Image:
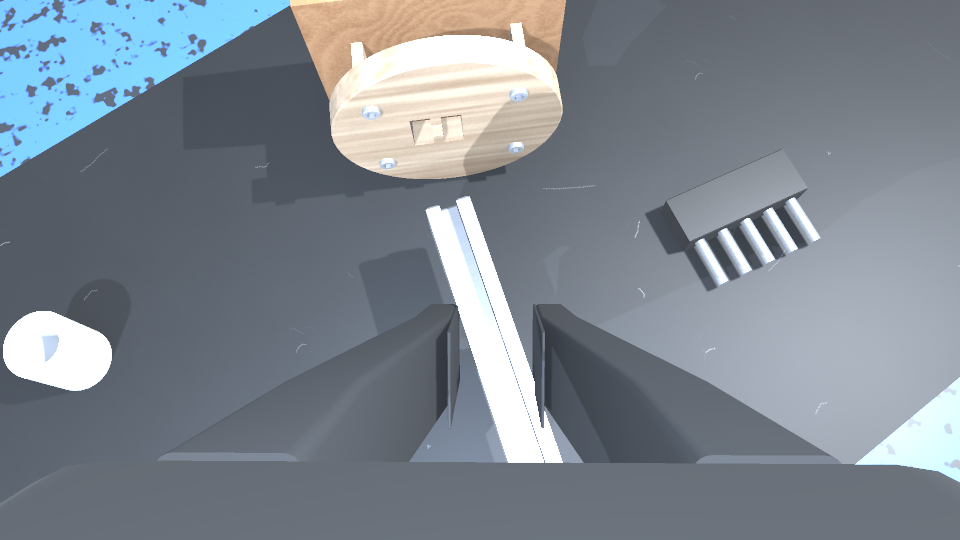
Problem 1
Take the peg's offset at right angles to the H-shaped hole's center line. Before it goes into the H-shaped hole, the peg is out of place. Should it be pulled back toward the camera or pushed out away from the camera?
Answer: Pulled back

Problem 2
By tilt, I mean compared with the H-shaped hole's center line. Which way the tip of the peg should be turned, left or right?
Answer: It should be turned to the right.

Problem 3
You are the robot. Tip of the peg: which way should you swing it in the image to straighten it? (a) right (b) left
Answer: a
